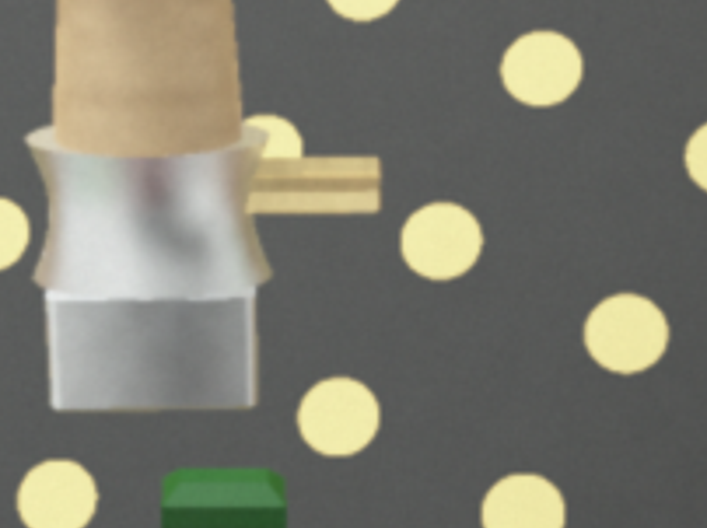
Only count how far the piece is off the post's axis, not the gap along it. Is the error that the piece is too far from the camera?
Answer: Yes

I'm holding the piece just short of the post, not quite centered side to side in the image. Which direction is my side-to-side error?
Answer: Leftward.

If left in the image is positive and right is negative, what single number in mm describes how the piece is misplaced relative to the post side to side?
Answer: +4.9 mm
